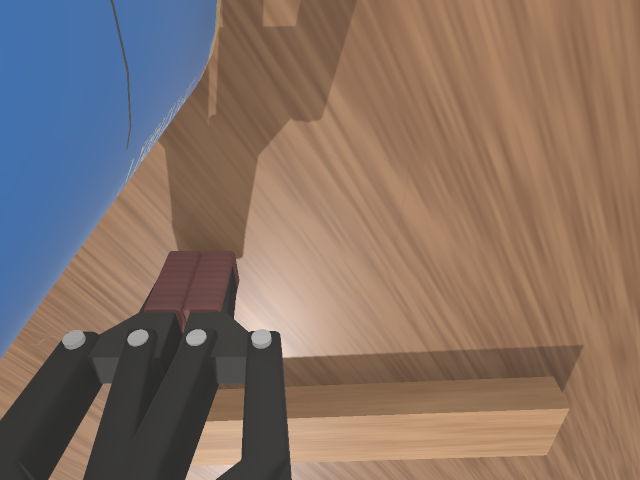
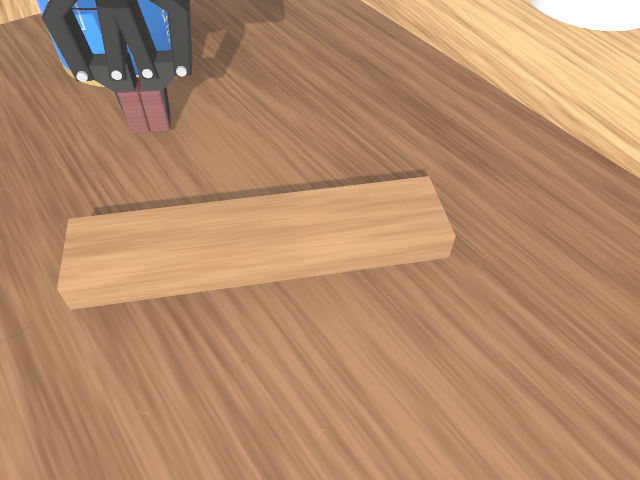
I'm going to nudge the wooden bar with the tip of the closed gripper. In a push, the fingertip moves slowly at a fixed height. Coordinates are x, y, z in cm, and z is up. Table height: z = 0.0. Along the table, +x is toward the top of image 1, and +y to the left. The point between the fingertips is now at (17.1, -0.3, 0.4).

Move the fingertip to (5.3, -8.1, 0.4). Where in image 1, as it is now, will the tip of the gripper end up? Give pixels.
(411, 457)

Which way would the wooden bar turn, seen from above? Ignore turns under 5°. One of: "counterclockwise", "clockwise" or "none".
none

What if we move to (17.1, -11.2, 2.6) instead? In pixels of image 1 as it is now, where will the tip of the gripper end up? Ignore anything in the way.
(601, 322)
